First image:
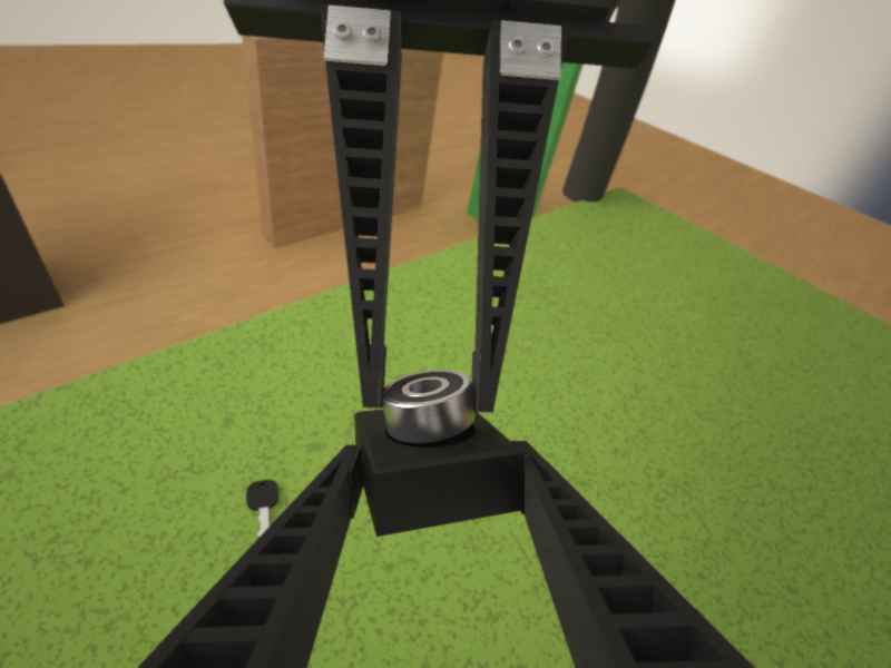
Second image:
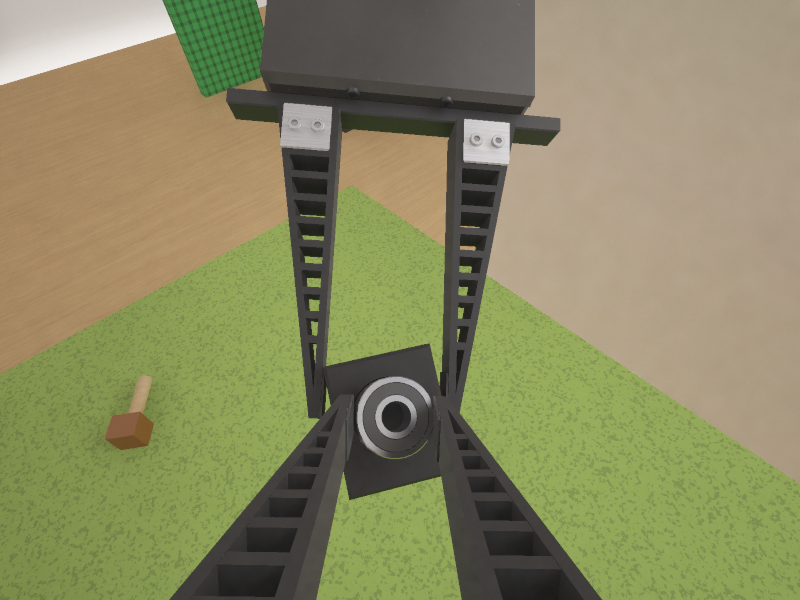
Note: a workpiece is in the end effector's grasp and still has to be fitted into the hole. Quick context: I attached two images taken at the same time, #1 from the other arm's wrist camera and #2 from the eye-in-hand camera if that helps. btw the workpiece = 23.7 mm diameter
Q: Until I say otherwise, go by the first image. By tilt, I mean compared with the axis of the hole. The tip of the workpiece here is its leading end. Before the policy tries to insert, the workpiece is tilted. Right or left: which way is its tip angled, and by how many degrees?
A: Right, 7 degrees
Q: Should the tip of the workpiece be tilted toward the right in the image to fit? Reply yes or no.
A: no
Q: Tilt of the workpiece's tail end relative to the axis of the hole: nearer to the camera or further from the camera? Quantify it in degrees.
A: 6° nearer
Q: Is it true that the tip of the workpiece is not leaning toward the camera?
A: Yes
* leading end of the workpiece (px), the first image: [430, 420]
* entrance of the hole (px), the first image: [431, 429]
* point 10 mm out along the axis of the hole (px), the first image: [430, 393]
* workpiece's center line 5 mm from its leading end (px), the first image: [428, 403]
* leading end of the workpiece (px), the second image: [389, 415]
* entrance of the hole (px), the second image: [389, 414]
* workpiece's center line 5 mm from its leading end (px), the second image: [393, 416]
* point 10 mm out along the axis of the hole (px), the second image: [391, 419]
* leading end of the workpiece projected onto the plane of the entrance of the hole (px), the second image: [389, 414]
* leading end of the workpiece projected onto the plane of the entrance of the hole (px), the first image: [431, 429]
